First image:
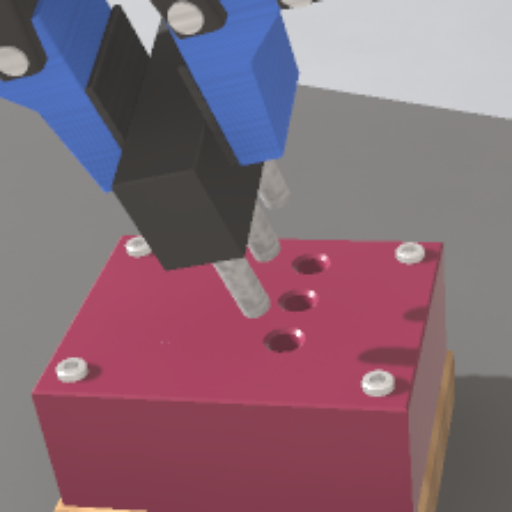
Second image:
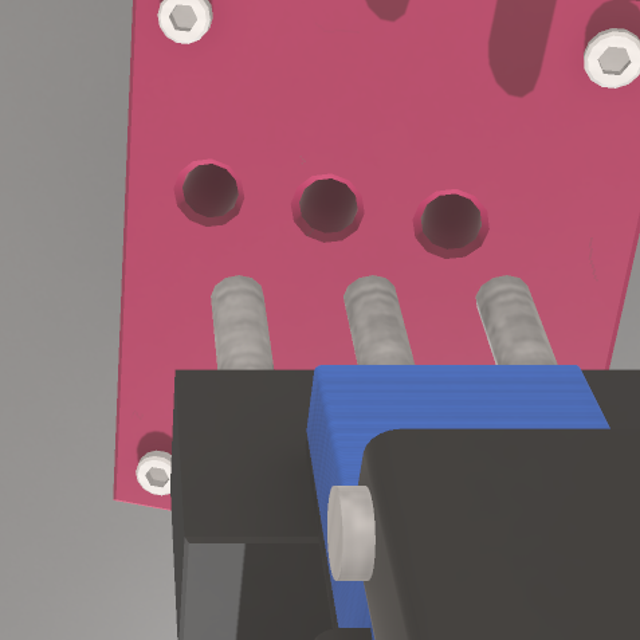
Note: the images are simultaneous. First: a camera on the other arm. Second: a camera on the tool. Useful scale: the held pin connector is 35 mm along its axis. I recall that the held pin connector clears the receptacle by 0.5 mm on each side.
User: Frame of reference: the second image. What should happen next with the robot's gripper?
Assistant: Tilt the held pin connector's tail end 18° left and 11° toward the camera, pivoting on its leading end. Move the held pin connector 6.3 mm left and 1.6 mm toward the camera. Then guide it straight in.
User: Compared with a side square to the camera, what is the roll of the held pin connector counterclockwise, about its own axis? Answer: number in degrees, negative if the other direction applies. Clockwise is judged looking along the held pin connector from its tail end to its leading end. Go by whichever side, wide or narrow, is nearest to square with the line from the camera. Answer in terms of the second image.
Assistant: -17
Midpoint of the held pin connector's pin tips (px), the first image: (267, 251)
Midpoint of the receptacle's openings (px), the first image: (298, 300)
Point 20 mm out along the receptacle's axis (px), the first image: (286, 198)
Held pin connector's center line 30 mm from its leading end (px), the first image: (190, 113)
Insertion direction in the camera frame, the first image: [0.08, 0.76, 0.64]
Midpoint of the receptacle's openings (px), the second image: (327, 208)
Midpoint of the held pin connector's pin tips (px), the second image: (369, 296)
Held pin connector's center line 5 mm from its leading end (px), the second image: (378, 331)
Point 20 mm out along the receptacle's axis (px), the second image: (296, 289)
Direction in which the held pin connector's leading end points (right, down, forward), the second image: [0.00, -0.64, 0.77]
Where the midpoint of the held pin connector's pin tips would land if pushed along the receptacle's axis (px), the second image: (384, 241)
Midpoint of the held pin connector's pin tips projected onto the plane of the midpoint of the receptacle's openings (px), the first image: (276, 318)
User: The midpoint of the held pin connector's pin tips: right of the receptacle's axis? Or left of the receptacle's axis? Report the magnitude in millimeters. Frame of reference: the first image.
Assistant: Left, 4.2 mm
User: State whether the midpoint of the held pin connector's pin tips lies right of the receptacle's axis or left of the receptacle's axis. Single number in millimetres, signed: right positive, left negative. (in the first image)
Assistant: -4.2
